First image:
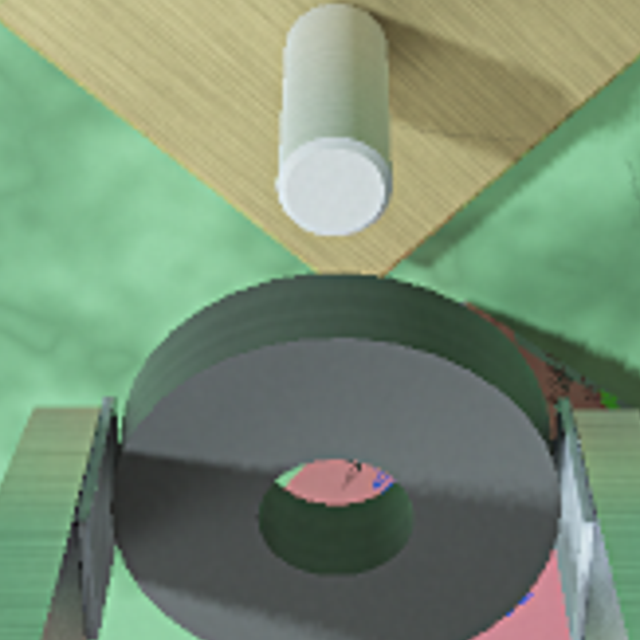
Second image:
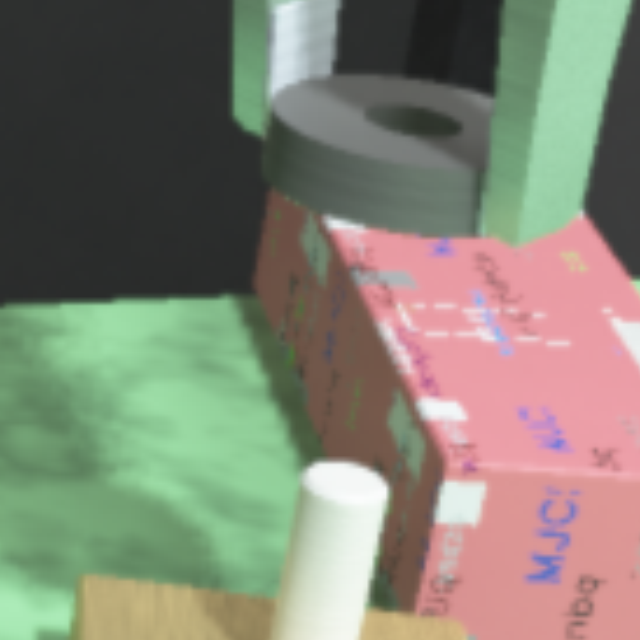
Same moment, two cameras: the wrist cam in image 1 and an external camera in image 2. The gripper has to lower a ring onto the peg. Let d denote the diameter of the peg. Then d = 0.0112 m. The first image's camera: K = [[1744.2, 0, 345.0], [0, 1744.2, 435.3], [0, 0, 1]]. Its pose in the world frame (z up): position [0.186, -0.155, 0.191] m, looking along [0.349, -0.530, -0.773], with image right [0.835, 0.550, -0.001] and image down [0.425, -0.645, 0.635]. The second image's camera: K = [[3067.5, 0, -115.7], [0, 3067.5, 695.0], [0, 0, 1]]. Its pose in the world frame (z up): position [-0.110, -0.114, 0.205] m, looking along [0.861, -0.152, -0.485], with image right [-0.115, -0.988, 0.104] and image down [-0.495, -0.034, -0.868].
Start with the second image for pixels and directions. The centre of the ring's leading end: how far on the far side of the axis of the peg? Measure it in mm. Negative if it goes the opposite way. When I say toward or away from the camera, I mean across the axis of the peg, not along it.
0.2
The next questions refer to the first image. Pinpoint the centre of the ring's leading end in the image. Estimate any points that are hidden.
(336, 448)
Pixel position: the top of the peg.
(334, 191)
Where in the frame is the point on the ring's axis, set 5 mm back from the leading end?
(336, 489)
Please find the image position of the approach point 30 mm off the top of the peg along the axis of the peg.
(333, 380)
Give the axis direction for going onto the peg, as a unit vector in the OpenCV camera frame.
[0.00, -0.63, 0.77]
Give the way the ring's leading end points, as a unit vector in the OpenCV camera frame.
[0.00, -0.64, 0.77]
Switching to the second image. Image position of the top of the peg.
(345, 478)
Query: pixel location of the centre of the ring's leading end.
(400, 188)
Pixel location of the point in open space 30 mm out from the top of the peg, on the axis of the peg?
(388, 257)
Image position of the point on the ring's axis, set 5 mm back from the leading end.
(407, 148)
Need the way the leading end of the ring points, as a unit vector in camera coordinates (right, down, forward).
[-0.10, 0.87, 0.48]
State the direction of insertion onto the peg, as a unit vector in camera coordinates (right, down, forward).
[-0.10, 0.87, 0.49]
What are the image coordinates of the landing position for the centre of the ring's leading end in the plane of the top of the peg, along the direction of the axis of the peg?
(343, 477)
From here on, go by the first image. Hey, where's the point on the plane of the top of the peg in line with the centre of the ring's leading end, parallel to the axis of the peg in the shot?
(338, 191)
